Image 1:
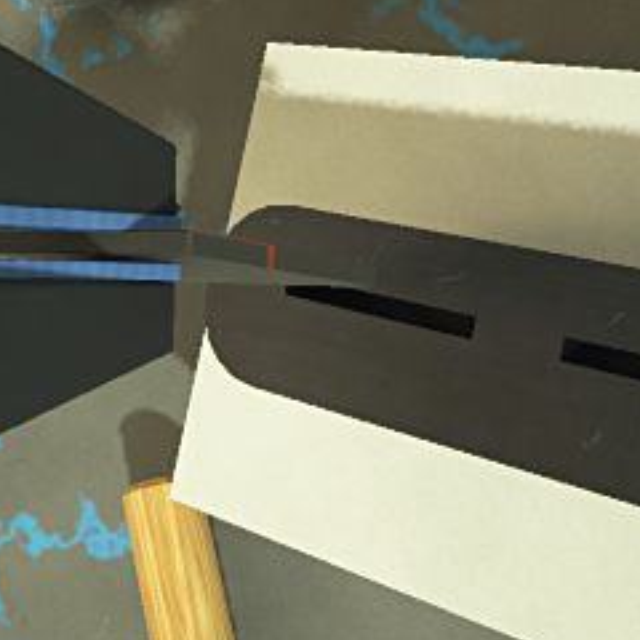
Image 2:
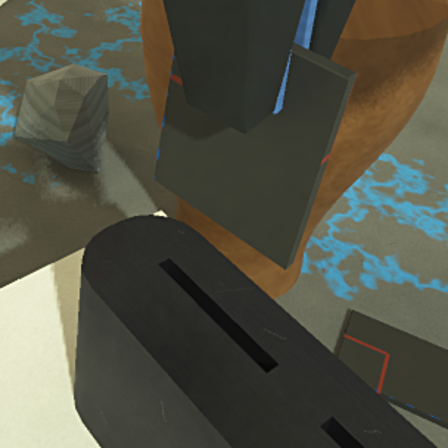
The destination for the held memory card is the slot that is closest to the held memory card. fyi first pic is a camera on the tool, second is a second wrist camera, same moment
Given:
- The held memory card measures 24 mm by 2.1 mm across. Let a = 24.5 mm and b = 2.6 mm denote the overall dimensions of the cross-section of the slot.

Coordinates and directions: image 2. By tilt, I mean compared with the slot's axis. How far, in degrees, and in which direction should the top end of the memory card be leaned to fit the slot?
2° to the left

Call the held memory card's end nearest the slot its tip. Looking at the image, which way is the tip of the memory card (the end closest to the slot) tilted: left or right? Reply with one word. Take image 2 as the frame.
left

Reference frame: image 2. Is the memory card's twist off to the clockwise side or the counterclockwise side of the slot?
counterclockwise

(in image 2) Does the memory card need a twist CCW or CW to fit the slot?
It needs a 10° twist CW.

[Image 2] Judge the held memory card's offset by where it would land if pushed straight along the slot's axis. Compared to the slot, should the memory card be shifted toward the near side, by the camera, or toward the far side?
Toward the near side, 3.1 mm.

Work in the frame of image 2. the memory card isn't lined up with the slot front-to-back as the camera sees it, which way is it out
back, away from the camera

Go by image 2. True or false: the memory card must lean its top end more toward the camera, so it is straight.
False

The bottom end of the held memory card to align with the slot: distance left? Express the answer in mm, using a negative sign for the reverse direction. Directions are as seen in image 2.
-2.0

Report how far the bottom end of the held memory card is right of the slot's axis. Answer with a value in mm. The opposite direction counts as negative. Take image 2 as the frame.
-2.0
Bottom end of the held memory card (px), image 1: (273, 274)
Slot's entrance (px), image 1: (375, 304)
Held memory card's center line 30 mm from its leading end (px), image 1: (93, 244)
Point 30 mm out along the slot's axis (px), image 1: (216, 278)
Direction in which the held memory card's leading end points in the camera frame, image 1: [0.66, 0.10, 0.75]
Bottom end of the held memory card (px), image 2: (219, 219)
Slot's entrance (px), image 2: (214, 311)
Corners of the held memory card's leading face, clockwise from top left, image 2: (153, 180), (162, 174), (293, 263), (285, 271)
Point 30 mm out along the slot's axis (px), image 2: (247, 159)
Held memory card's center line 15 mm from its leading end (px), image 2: (238, 140)
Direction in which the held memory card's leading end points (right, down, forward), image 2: [-0.10, 0.82, 0.56]
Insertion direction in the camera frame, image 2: [-0.08, 0.84, 0.54]
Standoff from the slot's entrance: 15.8 mm
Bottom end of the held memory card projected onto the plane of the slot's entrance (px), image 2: (204, 292)
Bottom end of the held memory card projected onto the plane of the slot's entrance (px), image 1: (351, 288)
